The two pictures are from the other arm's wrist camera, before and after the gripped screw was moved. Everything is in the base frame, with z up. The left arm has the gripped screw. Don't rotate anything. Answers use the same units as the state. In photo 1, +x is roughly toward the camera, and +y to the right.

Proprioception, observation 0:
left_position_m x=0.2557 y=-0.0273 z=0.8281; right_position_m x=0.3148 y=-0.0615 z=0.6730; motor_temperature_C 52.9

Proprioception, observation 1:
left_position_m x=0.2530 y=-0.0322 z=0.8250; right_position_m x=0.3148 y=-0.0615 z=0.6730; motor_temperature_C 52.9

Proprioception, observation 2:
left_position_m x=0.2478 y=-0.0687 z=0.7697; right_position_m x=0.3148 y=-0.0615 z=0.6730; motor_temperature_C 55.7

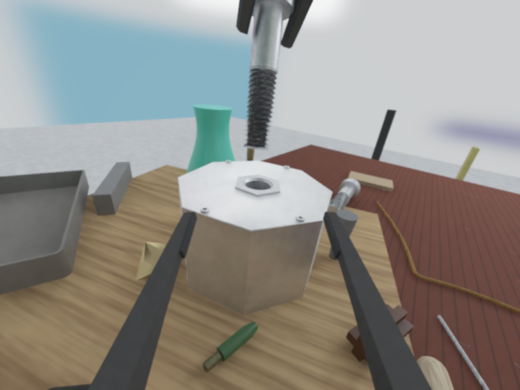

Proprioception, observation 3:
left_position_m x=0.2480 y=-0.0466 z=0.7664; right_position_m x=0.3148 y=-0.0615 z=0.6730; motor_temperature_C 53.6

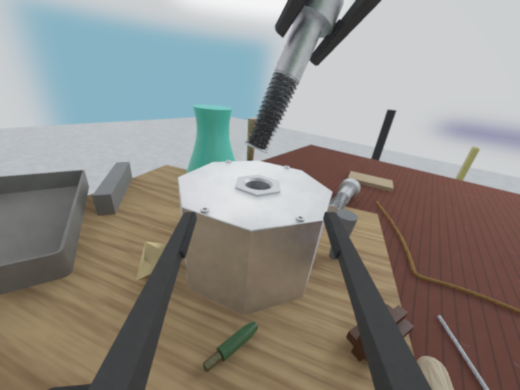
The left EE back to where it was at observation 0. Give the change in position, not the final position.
x=0.0077 y=0.0193 z=0.0617
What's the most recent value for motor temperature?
53.6 C
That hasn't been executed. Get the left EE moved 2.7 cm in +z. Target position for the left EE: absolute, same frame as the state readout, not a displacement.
x=0.2480 y=-0.0466 z=0.7934
